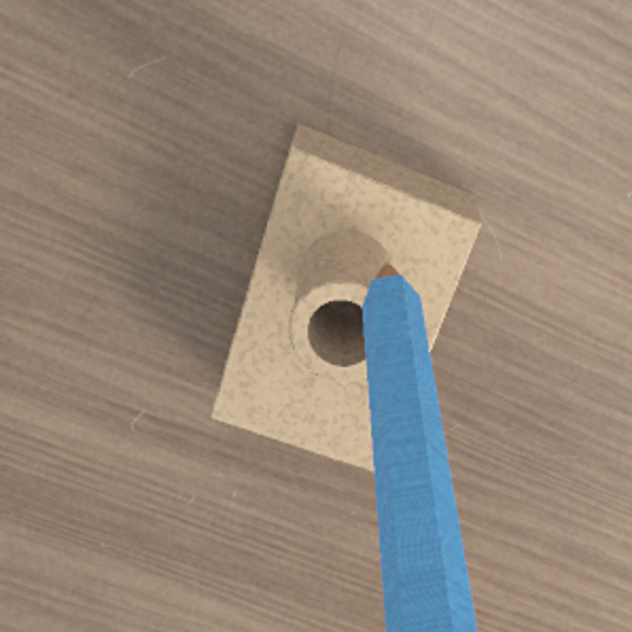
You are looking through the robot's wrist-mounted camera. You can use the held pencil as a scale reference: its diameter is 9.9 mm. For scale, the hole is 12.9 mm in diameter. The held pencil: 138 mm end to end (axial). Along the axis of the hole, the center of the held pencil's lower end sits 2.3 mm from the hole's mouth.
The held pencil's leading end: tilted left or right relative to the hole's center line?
left

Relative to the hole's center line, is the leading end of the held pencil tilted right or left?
left

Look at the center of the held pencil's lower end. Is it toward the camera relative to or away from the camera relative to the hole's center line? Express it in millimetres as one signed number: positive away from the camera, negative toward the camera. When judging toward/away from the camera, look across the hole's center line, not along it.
-14.5

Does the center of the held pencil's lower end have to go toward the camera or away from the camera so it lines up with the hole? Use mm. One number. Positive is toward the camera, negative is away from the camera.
-14.5

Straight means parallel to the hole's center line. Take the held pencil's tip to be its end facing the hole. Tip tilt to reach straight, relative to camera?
4° away from the camera.

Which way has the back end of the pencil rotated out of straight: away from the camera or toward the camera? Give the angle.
Away from the camera, 4°
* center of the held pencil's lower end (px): (386, 264)
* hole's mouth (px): (342, 333)
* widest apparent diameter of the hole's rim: 71 px
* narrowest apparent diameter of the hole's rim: 66 px
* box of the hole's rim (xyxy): [307, 299, 377, 366]
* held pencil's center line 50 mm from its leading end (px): (403, 398)
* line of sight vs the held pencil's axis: 22°
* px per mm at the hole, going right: 5.5
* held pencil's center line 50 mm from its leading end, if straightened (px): (383, 376)
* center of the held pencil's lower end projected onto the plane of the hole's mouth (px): (386, 260)
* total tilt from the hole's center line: 5°
